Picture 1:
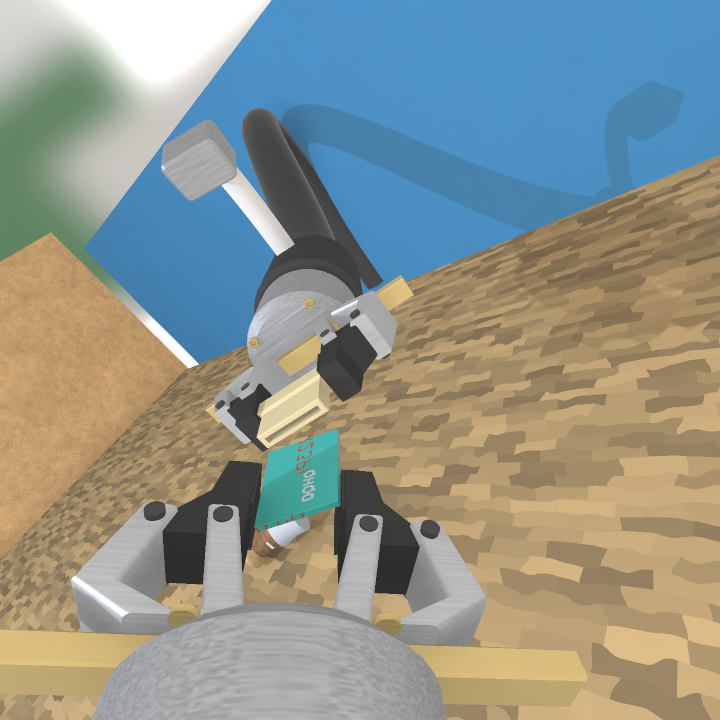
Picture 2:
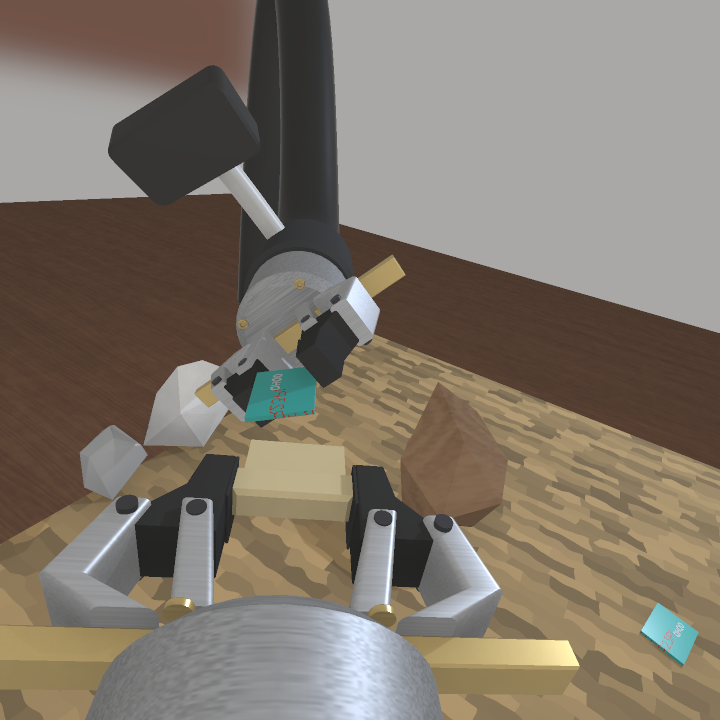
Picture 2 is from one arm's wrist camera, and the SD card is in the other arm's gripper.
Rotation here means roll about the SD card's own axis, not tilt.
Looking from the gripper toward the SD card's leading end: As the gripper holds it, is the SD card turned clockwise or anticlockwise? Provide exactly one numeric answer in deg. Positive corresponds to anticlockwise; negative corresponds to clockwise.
+29
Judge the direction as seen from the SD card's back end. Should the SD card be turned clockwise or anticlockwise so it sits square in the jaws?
clockwise
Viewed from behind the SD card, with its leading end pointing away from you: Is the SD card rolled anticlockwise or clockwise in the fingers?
anticlockwise
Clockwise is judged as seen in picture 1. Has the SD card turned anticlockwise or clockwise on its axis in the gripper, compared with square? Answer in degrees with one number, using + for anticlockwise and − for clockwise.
+29
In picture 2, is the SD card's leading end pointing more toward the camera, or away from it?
toward
